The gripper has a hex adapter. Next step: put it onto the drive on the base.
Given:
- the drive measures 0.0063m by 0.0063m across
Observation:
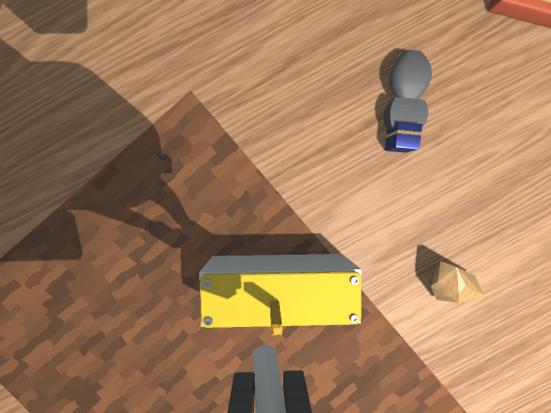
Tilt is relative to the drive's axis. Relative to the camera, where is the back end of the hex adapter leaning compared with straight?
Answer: Away from the camera

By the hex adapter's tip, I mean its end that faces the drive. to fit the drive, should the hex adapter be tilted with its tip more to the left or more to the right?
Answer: right

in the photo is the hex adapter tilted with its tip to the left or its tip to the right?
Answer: left

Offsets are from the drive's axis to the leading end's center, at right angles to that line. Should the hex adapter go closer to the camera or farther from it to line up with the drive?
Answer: Closer

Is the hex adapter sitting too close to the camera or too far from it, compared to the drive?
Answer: Too far

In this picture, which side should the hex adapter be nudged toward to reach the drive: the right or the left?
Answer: It should be nudged toward the right.

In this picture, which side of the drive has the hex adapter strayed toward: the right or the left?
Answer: It has strayed toward the left.
